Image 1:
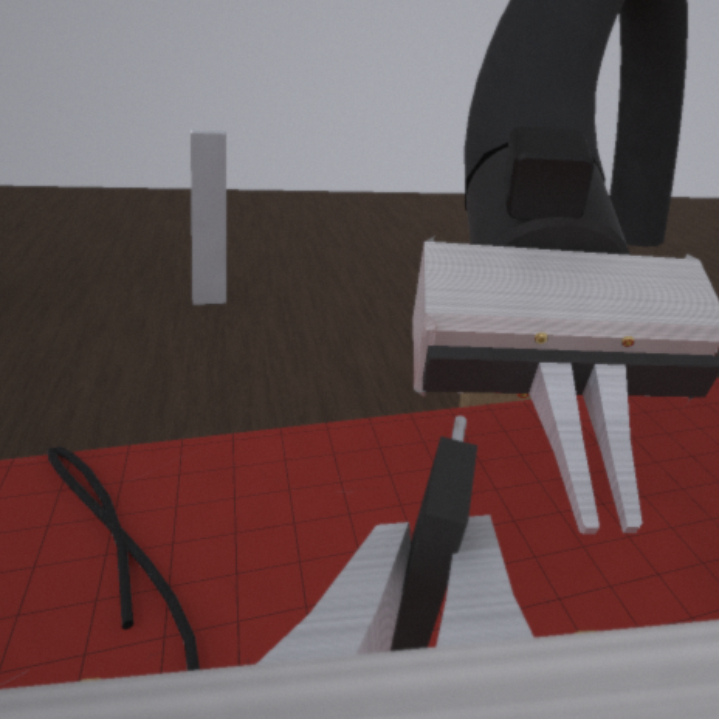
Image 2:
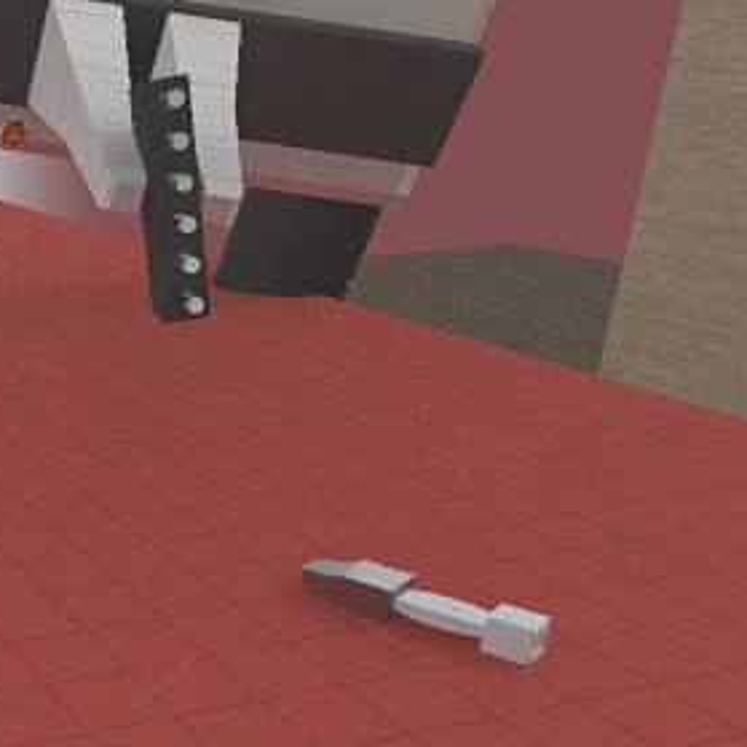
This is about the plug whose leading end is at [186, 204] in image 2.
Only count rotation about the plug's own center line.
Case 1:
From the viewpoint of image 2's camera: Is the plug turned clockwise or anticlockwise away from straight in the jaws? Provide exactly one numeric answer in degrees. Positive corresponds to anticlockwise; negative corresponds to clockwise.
19

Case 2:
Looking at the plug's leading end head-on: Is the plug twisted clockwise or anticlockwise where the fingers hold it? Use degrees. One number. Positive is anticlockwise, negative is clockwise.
19
